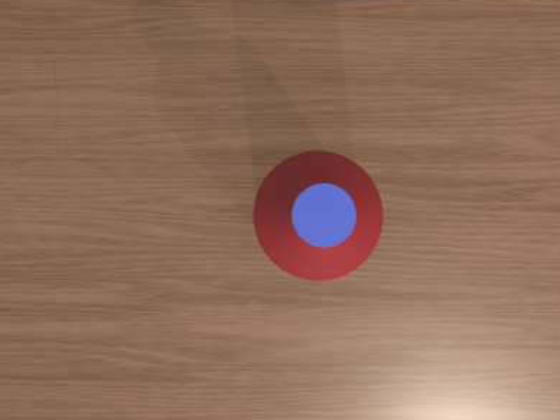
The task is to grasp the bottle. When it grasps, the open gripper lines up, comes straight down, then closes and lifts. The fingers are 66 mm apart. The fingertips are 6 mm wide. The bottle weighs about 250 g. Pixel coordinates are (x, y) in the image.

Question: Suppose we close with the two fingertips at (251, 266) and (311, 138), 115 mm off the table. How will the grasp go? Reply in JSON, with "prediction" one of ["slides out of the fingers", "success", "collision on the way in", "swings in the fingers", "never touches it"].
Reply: {"prediction": "never touches it"}
